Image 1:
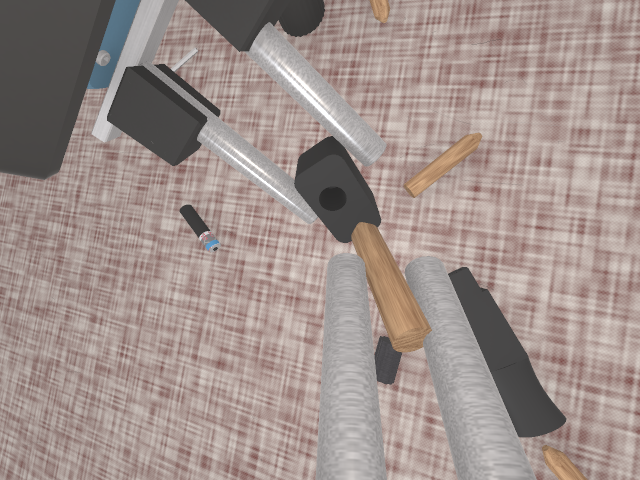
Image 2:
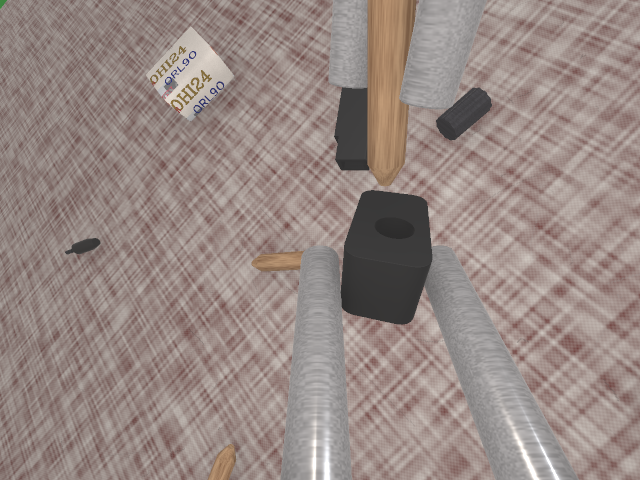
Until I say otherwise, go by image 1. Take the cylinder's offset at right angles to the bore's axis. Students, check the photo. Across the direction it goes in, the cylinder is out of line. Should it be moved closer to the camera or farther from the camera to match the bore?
Closer

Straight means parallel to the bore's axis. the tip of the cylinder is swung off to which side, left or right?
left

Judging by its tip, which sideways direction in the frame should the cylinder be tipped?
Right

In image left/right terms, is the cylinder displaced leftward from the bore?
No

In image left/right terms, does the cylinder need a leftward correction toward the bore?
Yes

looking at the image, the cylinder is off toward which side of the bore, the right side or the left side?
the right side
